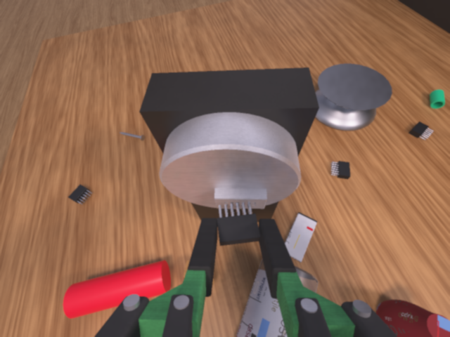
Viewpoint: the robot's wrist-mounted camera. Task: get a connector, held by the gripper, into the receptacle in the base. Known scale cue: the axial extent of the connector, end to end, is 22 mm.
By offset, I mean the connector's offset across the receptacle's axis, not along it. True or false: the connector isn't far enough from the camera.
True

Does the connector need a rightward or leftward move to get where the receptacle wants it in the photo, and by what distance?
Rightward, 3.8 mm

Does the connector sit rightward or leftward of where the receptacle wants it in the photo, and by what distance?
Leftward, 3.8 mm

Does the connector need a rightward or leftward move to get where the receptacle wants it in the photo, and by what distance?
Rightward, 3.8 mm

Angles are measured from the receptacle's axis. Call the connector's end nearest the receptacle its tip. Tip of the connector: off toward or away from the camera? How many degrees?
Away, 4°

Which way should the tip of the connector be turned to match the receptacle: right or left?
Right

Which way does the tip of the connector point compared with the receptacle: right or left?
Left
